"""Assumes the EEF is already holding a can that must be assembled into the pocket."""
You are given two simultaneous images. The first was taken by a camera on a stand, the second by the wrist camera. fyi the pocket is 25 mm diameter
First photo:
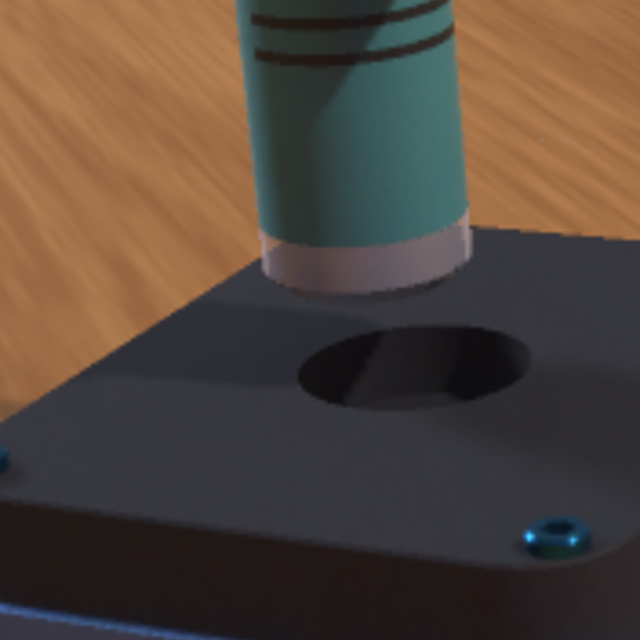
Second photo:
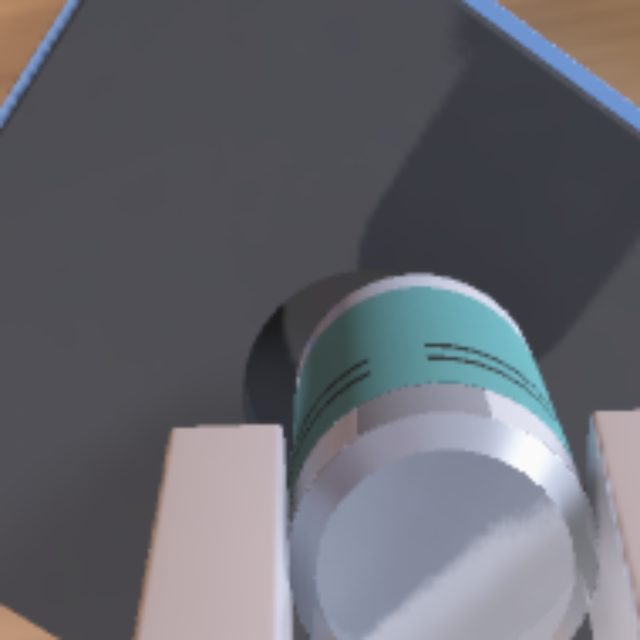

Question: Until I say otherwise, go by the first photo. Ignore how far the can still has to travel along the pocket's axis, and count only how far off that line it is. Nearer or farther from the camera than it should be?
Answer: farther
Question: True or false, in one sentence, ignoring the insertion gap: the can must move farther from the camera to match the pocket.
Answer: False, it must not move farther from the camera.
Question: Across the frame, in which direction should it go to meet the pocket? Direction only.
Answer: right
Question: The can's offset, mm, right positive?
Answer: -4.0 mm
